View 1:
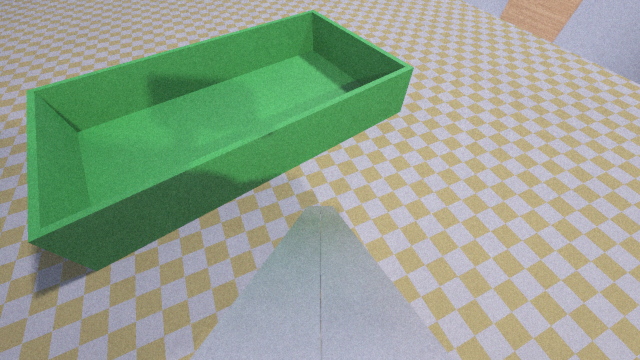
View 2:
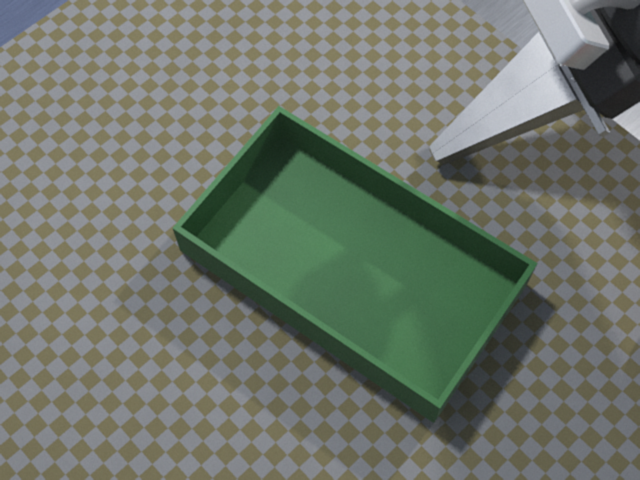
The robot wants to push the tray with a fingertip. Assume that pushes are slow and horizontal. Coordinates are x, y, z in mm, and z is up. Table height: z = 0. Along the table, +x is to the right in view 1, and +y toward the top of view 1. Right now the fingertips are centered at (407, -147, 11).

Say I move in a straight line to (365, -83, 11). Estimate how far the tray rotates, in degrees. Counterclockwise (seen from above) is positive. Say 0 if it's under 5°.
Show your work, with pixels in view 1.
The push goes from (320, 216) to (258, 133).
In view 1, it goes mostly up.
The center of mass is at (239, 110).
The push's line passes through the center of mass.
Pushing up, through the center of mass, slides it with almost no turn.
Answer: 0

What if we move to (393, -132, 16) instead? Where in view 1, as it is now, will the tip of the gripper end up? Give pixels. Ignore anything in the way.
(295, 187)

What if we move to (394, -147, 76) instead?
(278, 118)

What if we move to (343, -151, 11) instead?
(199, 223)

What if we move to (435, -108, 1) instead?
(363, 170)

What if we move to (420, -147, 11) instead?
(345, 216)
